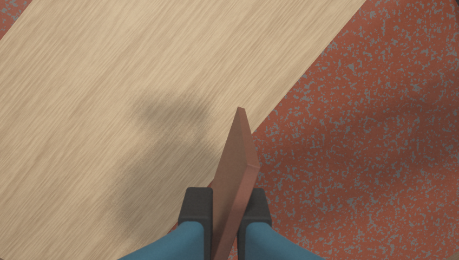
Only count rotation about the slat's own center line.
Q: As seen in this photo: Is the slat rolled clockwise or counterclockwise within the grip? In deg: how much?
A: 17 deg clockwise
